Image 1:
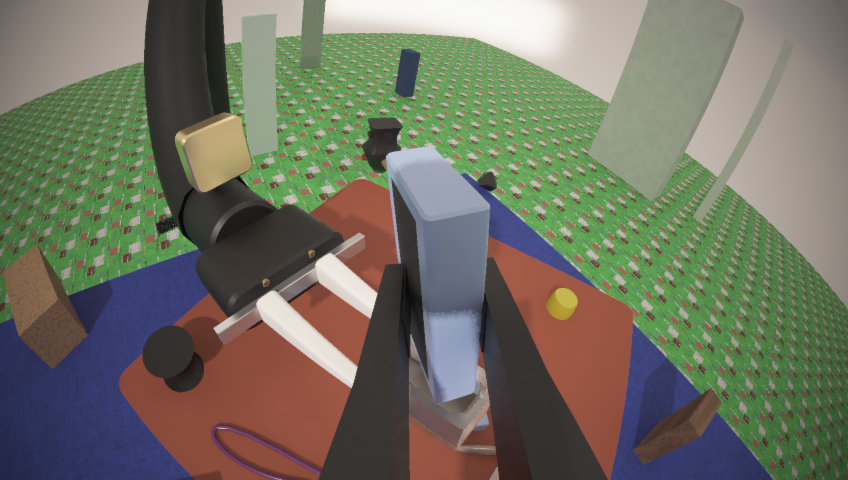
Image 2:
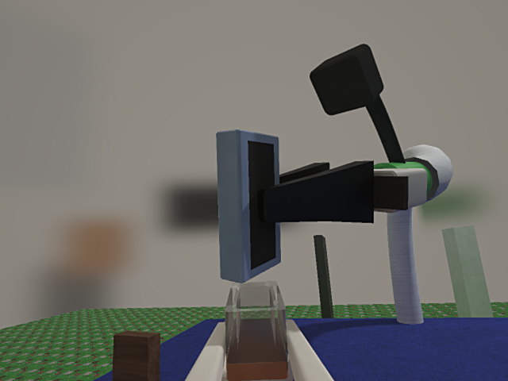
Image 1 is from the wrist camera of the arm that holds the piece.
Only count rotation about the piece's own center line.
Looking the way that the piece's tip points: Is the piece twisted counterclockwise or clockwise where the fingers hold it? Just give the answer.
counterclockwise
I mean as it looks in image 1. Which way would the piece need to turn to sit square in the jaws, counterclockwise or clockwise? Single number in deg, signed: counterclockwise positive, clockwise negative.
-16
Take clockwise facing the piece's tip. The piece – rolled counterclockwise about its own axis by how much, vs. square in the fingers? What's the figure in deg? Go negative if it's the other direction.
-16
